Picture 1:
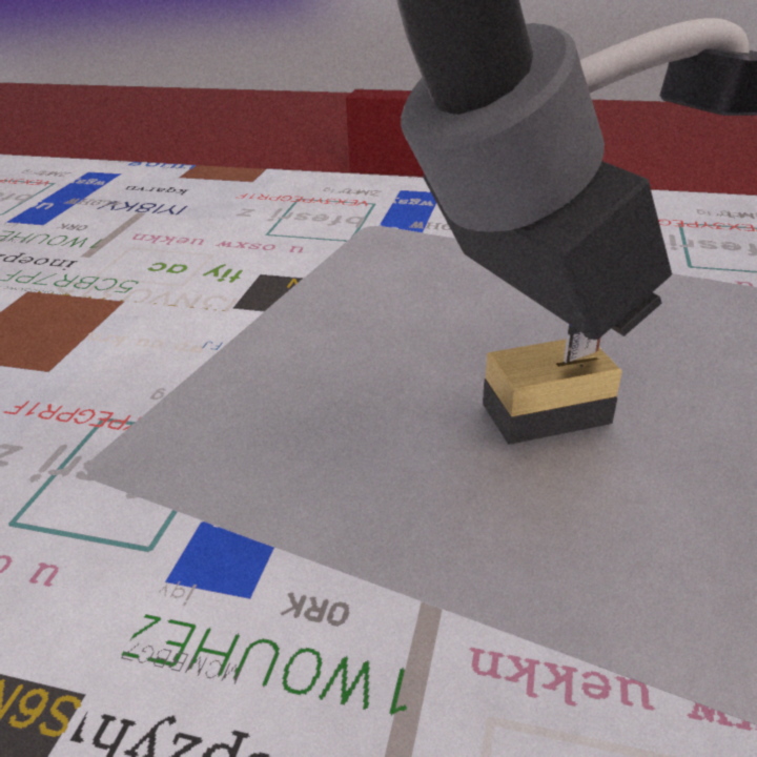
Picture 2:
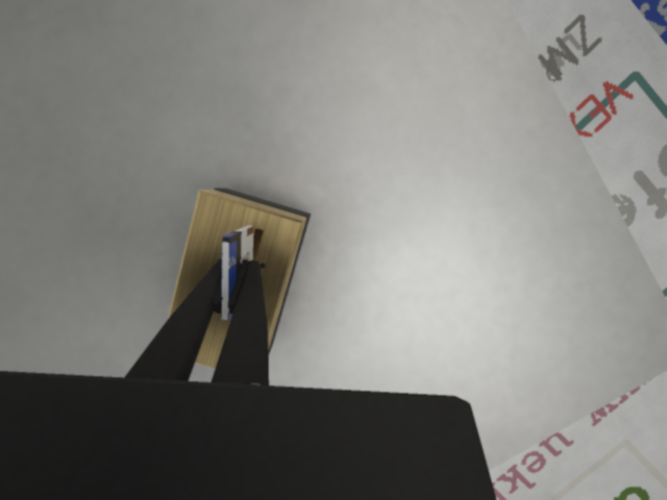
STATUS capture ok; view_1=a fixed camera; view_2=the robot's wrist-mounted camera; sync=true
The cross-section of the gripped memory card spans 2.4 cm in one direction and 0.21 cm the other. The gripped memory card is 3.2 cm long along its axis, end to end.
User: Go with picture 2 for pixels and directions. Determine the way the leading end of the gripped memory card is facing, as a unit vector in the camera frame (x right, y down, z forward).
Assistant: [0.00, -0.16, 0.99]

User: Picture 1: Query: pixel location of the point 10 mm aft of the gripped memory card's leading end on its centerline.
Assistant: (583, 341)

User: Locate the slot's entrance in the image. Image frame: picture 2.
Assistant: (250, 261)

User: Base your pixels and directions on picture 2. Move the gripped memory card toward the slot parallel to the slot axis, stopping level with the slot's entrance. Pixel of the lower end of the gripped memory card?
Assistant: (251, 257)

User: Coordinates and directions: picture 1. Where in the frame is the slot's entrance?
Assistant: (577, 361)

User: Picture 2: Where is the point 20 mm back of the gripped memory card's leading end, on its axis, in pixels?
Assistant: (236, 270)

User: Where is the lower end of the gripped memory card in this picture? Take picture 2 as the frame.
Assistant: (249, 258)

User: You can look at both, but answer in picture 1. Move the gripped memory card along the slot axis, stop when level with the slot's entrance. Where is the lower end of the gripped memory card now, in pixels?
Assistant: (580, 360)

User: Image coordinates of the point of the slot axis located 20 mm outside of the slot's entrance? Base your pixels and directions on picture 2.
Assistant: (237, 273)

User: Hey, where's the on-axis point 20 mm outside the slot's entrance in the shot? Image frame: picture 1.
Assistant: (582, 331)

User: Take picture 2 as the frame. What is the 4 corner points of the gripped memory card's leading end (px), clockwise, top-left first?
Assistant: (247, 225), (253, 225), (251, 290), (246, 290)

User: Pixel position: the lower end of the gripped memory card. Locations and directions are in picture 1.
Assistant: (581, 356)

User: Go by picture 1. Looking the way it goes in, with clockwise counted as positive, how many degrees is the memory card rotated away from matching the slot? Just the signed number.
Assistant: -13

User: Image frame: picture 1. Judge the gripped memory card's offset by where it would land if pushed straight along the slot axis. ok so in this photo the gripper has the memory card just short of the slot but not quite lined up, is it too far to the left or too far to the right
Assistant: too far to the right

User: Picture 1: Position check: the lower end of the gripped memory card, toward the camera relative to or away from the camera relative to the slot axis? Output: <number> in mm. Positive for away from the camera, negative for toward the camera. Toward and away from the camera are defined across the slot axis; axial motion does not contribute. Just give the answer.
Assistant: 1.0

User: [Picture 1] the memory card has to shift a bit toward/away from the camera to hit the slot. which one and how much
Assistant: toward, 1.0 mm

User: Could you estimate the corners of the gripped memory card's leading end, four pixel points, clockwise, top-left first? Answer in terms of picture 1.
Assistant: (563, 361), (596, 349), (598, 351), (565, 363)

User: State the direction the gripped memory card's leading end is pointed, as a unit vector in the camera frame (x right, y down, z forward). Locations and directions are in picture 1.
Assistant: [0.03, 0.81, 0.58]

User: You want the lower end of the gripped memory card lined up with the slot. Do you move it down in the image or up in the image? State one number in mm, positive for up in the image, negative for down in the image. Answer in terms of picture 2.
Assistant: -1.8

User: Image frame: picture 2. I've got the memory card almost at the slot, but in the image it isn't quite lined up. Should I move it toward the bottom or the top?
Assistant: bottom
